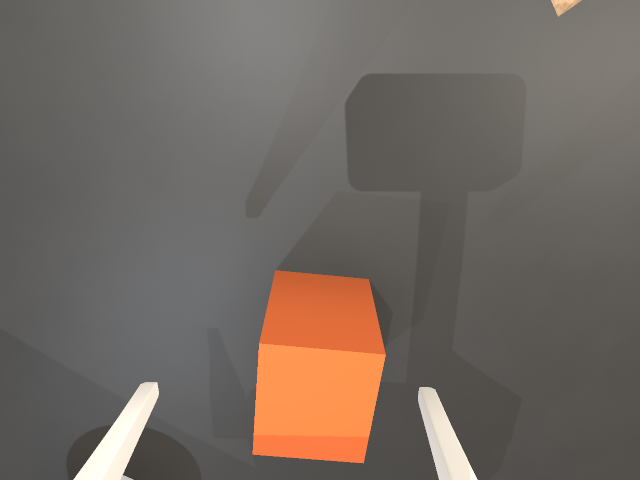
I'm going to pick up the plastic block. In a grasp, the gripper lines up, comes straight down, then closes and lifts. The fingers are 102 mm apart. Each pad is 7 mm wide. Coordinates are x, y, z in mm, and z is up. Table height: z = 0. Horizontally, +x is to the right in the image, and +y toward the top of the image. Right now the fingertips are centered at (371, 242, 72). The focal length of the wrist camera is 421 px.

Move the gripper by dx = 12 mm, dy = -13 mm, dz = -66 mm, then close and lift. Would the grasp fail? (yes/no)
no
